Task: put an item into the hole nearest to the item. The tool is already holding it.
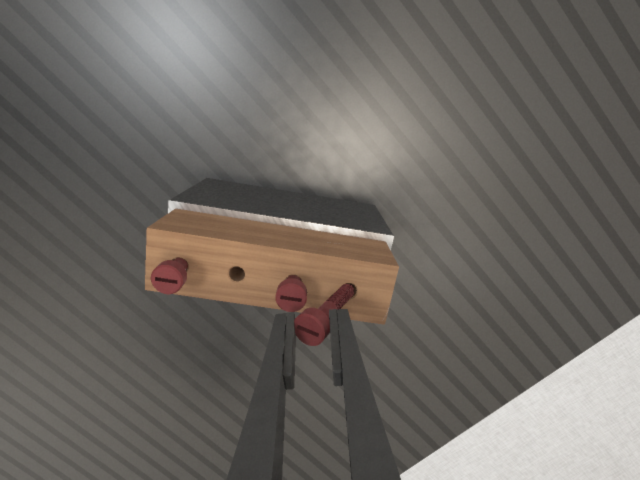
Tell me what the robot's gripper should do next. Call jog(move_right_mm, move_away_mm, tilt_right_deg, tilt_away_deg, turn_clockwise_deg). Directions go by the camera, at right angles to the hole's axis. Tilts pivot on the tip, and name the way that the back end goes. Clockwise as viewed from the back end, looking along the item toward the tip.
jog(0.4, 0.9, 25, 5, 0)
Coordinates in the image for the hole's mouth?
[348, 291]
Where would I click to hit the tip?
[347, 290]
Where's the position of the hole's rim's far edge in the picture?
[350, 298]
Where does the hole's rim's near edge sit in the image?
[347, 284]
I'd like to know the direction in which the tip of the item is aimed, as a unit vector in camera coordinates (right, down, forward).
[0.43, -0.27, 0.86]
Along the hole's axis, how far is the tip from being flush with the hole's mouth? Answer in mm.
1.1 mm
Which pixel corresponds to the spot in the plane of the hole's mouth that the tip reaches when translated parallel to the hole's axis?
[347, 288]
